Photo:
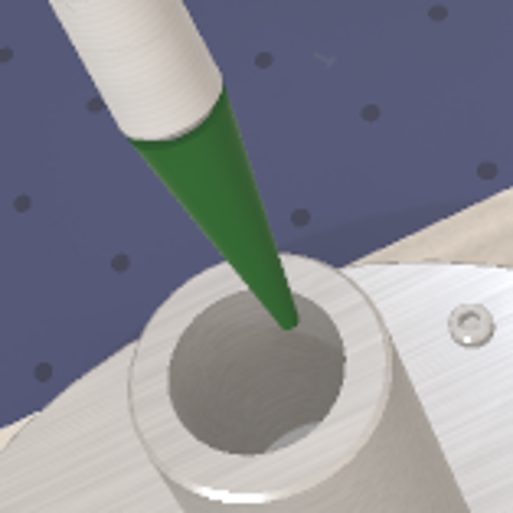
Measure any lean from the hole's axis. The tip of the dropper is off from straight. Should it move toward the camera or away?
away
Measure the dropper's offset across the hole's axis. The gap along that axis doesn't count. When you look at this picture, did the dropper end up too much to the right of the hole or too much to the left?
right
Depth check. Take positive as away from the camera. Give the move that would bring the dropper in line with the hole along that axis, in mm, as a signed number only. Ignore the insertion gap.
-0.9
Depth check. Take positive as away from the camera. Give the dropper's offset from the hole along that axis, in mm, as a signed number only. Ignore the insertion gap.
+0.9
